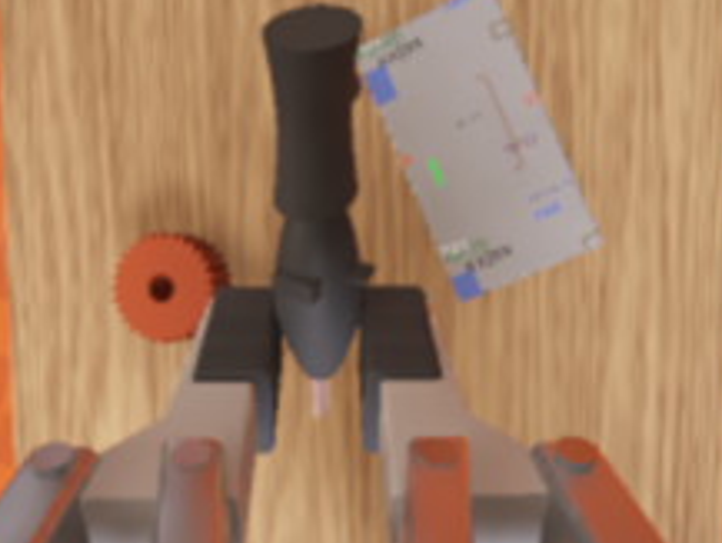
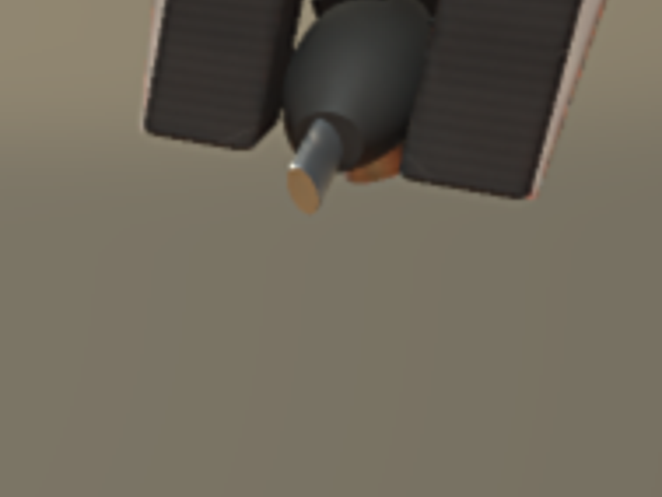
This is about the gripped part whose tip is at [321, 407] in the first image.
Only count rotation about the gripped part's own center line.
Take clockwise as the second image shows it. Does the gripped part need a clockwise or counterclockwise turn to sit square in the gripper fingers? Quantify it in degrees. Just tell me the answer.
Clockwise, 27°
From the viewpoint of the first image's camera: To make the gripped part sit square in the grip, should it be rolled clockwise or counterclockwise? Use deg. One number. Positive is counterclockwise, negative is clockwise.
+27
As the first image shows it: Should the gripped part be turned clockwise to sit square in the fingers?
No
